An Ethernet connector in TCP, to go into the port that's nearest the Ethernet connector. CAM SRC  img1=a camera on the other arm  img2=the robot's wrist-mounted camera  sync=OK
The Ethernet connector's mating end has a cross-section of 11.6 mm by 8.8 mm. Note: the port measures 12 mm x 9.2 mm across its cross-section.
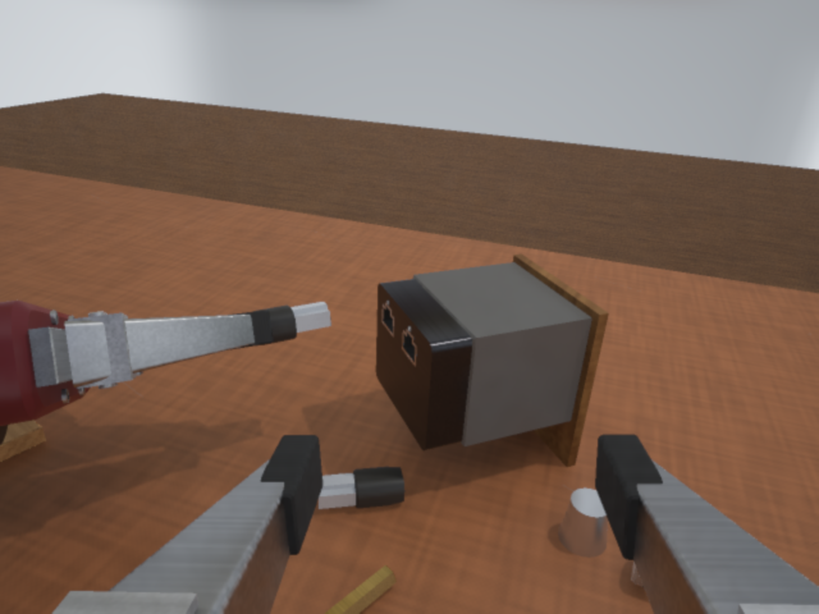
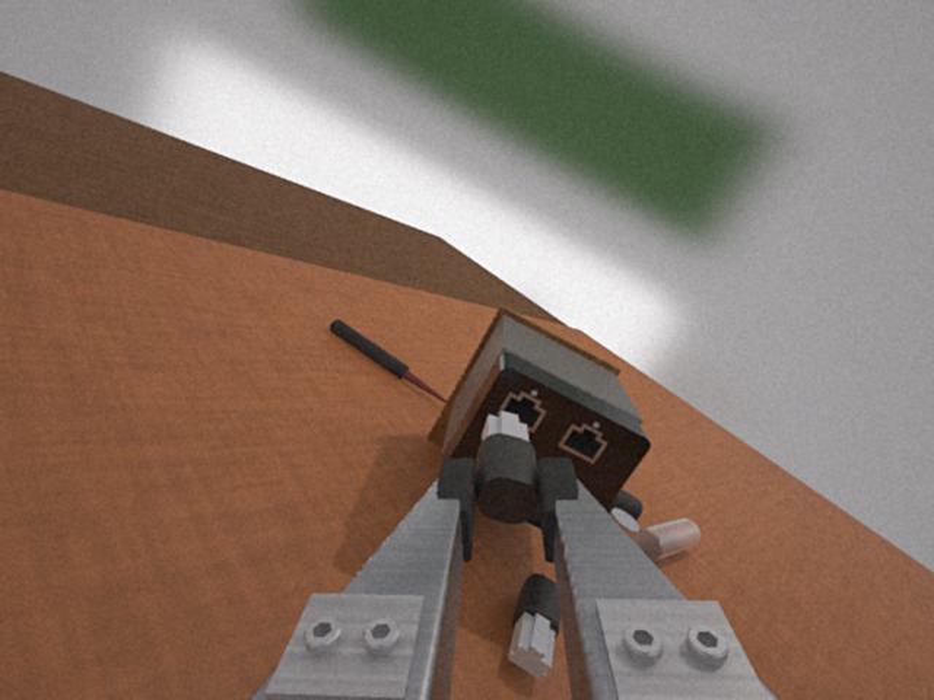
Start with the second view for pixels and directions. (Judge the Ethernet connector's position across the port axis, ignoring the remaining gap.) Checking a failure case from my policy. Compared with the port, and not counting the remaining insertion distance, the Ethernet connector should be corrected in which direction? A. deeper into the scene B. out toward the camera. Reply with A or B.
A

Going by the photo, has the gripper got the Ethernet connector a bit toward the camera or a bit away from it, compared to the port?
A bit toward the camera, 6.2 mm.

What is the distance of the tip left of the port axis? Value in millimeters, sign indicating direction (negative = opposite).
5.8

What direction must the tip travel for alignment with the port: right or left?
Right

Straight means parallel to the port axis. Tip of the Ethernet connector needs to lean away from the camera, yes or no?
Yes

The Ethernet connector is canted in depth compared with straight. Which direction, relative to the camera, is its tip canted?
Toward the camera

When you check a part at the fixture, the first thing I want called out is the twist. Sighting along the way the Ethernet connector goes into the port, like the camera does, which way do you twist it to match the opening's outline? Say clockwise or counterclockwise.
clockwise

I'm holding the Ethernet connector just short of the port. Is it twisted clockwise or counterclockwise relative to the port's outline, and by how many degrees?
Counterclockwise, 12 degrees.
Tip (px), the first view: (326,315)
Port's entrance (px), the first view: (387,320)
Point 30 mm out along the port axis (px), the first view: (319,330)
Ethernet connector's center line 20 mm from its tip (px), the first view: (280,323)
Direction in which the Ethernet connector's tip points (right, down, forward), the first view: [0.91, -0.18, 0.37]
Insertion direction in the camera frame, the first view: [0.92, -0.13, 0.36]
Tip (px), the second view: (504,428)
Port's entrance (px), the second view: (521,412)
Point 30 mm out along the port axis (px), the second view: (525,455)
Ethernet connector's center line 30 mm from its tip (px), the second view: (507,489)
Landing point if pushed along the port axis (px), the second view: (504,396)
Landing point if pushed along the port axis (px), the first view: (381,307)
